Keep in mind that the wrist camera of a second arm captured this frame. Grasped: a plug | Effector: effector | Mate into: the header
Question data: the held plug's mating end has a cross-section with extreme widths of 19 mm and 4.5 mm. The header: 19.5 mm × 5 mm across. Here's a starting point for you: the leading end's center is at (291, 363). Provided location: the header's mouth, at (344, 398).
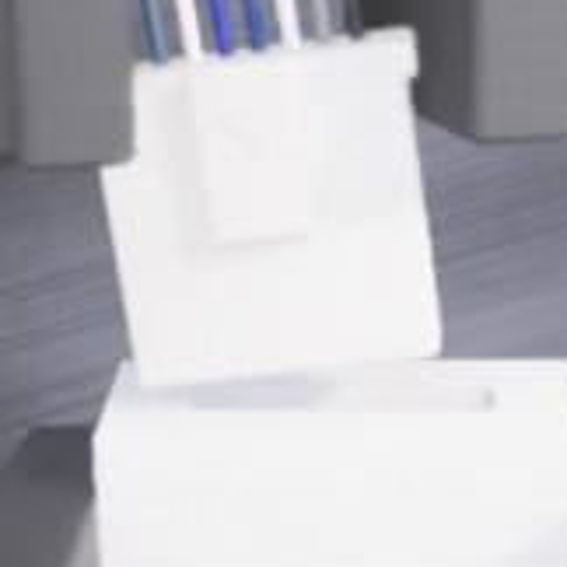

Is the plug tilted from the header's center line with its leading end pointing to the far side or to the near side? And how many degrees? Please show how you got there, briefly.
Leading end at (291, 363)
10 mm back along its center line: (267, 208)
If it were straight, that would be at (288, 207)
The difference has a component of 0.4 px to the far side
At about 3.8 px/mm, that's 0.4 / 3.8 = 0.1 mm
Its tail end leans asin(0.1 / 10) = 1° that way, so its leading end points to the near side
Answer: 1° to the near side

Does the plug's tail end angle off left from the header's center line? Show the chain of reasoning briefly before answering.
Leading end at (291, 363)
10 mm back along its center line: (267, 208)
If it were straight, that would be at (288, 207)
The difference has a component of 21.8 px left
At about 16.25 px/mm, that's 21.8 / 16.25 = 1.3 mm
Its tail end leans asin(1.3 / 10) = 7° that way, so its leading end points right
Answer: Yes

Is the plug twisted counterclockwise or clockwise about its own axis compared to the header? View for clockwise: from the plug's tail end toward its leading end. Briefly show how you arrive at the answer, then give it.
Across its leading end, its midline runs from (144, 380) to (439, 346)
Matched to the header, that would run from (143, 382) to (439, 344)
So it's rolled about 3° clockwise
Answer: Clockwise

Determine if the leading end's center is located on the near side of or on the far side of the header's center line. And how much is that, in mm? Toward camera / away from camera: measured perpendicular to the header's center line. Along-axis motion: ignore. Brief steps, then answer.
Leading end at (291, 363), header at (344, 398)
Gap along the axis ≈ 3.1 mm
Pushed straight in, it lands at (291, 410)
Its miss has a component of 12.0 px to the near side
Scale that way ≈ 4.93 px/mm
Offset = 12.0 / 4.93 = 2.4 mm
Answer: 2.4 mm to the near side

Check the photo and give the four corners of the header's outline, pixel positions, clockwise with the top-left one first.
(197, 386), (492, 386), (496, 410), (191, 410)

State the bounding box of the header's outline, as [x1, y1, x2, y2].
[191, 386, 496, 410]

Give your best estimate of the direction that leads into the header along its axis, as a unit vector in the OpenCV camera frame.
[0.00, 0.92, 0.39]

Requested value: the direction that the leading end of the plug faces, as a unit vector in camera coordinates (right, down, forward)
[0.13, 0.91, 0.38]

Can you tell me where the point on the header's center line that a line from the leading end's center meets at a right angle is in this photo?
(344, 351)

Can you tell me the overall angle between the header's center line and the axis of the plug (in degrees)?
8
